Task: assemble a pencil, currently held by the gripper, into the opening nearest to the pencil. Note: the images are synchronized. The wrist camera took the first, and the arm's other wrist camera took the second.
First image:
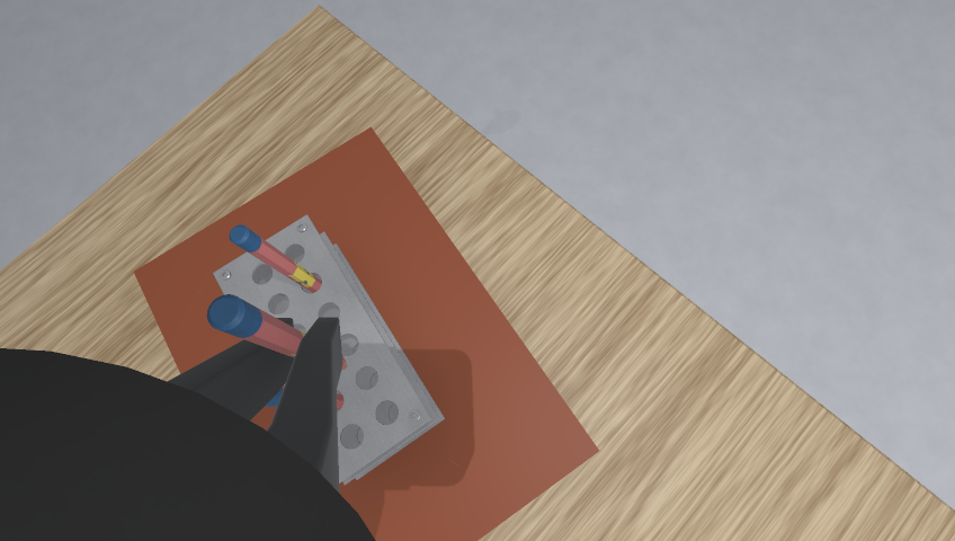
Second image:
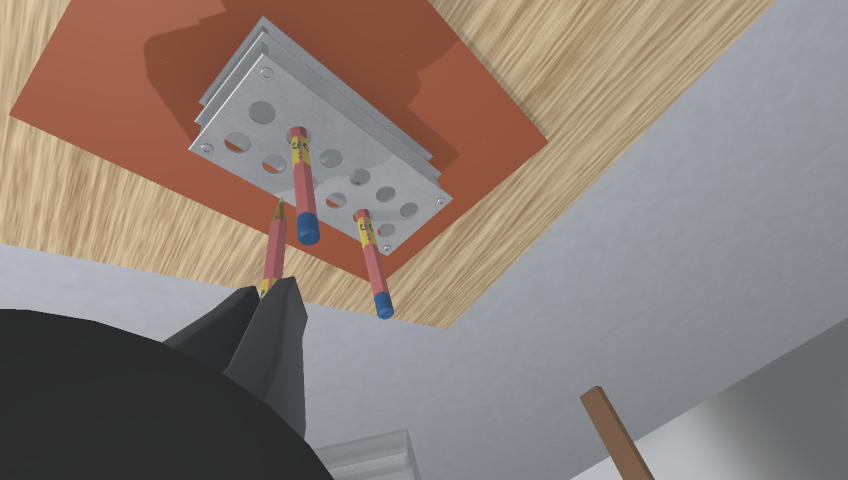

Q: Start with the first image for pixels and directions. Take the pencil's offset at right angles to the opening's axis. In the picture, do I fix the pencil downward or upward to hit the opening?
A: Fix it downward in the picture.
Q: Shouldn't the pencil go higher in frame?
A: No
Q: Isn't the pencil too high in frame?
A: Yes
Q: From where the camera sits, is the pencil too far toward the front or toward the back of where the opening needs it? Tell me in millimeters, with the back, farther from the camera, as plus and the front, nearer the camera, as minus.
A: +2.6 mm
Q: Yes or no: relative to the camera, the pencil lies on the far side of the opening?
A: Yes
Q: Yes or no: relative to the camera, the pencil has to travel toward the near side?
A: Yes
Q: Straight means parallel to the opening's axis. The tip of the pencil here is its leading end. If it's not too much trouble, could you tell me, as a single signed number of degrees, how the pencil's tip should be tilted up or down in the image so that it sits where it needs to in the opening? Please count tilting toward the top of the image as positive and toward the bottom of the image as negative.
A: +2°
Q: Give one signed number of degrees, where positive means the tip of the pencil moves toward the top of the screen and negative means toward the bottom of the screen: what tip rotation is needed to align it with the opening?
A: 2
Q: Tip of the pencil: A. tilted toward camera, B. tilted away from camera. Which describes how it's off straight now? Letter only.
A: B
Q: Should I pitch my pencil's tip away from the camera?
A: No.
